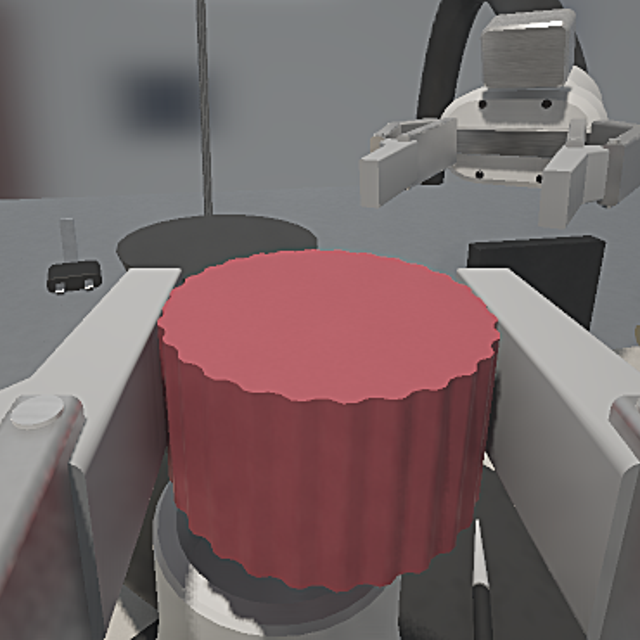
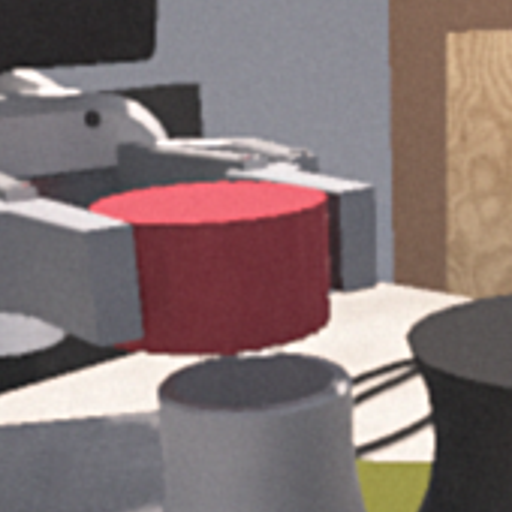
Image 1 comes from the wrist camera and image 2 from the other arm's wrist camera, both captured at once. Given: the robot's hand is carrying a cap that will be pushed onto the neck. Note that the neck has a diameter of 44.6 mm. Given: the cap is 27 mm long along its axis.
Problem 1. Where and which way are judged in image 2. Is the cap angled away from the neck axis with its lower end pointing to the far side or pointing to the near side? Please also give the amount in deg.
0°

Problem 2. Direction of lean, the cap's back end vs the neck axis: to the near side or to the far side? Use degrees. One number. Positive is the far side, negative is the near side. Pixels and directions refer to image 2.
0

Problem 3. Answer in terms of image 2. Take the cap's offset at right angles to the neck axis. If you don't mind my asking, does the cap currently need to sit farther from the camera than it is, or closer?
farther
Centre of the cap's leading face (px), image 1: (321, 449)
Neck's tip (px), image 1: (279, 505)
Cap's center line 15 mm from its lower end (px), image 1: (323, 371)
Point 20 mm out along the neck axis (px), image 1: (279, 410)
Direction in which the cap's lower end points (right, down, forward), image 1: [0.00, 0.96, 0.28]
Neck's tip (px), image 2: (254, 379)
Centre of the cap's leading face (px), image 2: (217, 323)
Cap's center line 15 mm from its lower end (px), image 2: (212, 256)
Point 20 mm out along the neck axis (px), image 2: (248, 293)
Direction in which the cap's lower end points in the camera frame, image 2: [0.04, 0.93, 0.36]
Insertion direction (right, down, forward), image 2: [0.05, 0.93, 0.37]
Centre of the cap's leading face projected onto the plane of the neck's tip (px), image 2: (222, 383)
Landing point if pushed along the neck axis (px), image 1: (319, 515)

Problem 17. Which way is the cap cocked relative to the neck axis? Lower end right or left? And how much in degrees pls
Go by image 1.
0°
